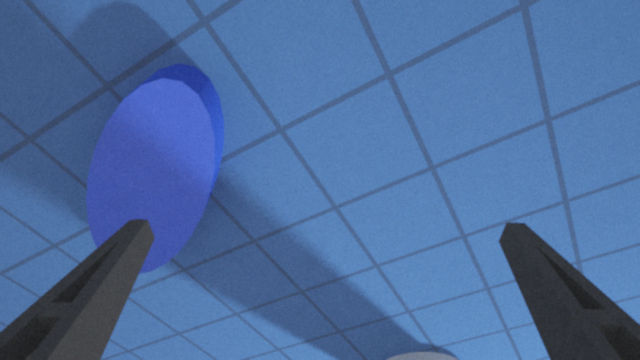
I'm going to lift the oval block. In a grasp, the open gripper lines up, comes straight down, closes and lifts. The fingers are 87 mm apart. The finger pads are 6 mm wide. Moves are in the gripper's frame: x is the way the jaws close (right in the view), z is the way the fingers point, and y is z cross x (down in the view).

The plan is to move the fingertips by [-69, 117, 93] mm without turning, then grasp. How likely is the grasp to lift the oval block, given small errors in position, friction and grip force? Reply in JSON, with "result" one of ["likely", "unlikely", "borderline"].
{"result": "unlikely"}
